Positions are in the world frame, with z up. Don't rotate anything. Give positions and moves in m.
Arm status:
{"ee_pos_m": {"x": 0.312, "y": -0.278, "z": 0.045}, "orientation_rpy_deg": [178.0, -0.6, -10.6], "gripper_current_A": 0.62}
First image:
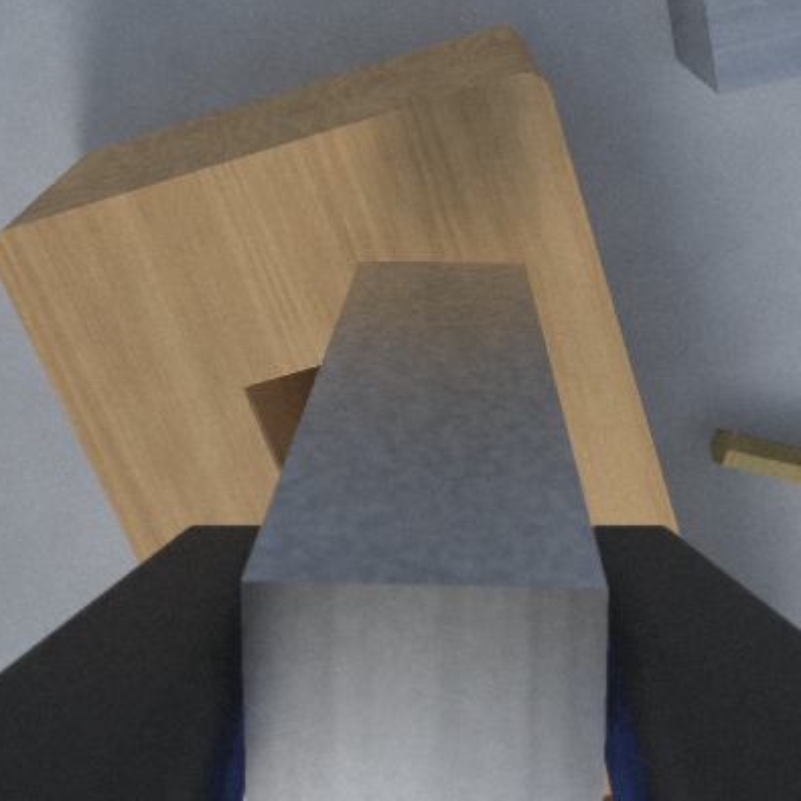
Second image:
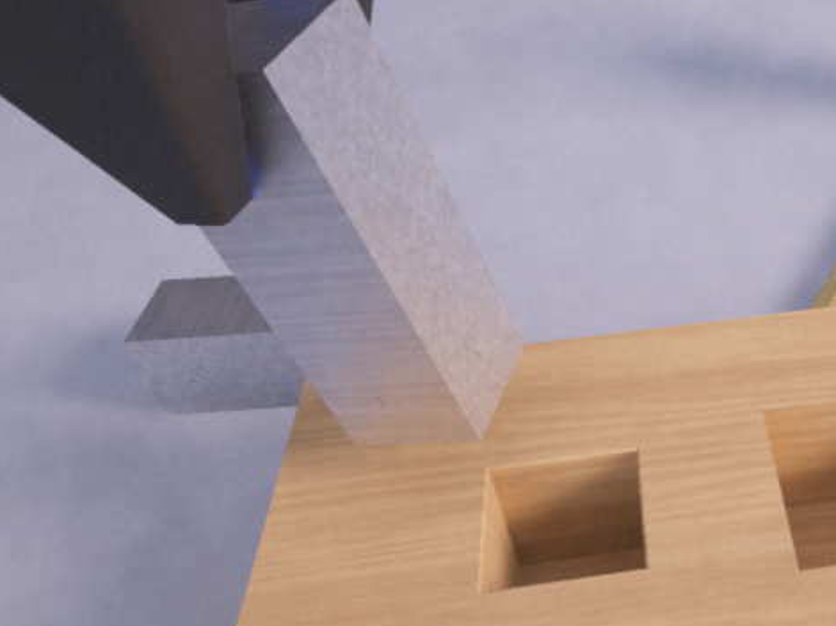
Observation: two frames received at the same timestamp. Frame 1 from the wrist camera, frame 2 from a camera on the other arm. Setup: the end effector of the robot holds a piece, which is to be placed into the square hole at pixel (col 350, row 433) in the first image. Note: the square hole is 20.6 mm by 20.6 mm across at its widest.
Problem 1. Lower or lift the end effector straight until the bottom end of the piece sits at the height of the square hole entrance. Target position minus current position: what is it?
{"x": 0.000, "y": 0.000, "z": -0.010}

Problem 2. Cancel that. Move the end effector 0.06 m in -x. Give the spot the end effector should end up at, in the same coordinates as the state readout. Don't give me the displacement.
{"x": 0.252, "y": -0.278, "z": 0.045}
